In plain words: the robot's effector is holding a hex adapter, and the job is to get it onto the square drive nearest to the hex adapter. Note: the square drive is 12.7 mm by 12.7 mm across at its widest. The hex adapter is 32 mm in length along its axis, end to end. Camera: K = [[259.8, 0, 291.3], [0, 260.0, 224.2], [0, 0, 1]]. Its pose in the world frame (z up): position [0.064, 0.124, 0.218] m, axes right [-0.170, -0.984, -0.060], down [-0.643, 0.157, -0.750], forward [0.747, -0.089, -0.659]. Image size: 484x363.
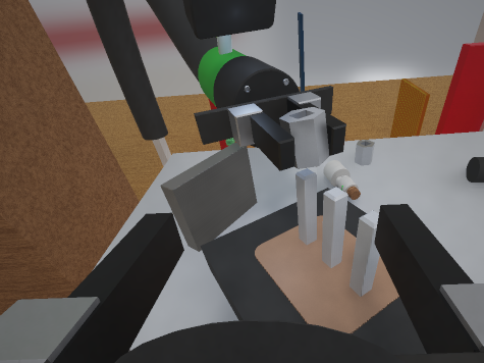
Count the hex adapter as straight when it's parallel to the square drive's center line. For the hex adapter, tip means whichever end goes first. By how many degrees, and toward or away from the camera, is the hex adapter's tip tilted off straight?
3 degrees, toward the camera.

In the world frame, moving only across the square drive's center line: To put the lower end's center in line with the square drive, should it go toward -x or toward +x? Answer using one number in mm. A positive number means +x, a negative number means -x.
5.0

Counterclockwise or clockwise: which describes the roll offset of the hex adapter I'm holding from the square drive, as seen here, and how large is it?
Clockwise, 7°.

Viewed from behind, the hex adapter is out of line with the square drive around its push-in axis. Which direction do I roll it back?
Counterclockwise

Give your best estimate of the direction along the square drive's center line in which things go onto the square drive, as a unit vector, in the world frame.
[0.00, 0.00, -1.00]

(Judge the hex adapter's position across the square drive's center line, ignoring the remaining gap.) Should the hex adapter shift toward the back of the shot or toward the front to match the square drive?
Toward the back

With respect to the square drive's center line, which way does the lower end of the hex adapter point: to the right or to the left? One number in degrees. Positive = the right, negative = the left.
7

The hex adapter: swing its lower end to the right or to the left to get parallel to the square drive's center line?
left

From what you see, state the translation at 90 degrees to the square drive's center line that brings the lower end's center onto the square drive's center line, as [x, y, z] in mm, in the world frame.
[5.0, 1.2, 0.0]
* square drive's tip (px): (306, 172)
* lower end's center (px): (308, 159)
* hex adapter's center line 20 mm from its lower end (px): (304, 132)
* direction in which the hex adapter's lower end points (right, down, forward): [0.18, 0.77, 0.61]
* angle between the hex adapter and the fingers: 81 degrees

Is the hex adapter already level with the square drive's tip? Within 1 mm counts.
no
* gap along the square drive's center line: 13.1 mm
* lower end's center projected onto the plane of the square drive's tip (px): (308, 175)
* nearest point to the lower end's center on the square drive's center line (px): (305, 156)
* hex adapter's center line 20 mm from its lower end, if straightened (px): (308, 132)
